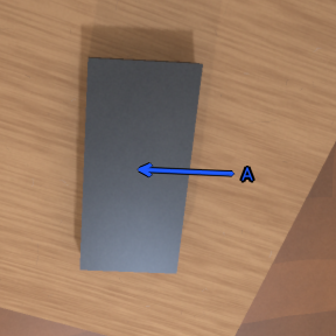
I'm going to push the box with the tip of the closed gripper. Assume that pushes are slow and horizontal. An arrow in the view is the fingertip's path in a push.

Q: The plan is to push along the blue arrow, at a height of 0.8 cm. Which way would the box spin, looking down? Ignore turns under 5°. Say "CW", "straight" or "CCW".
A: straight
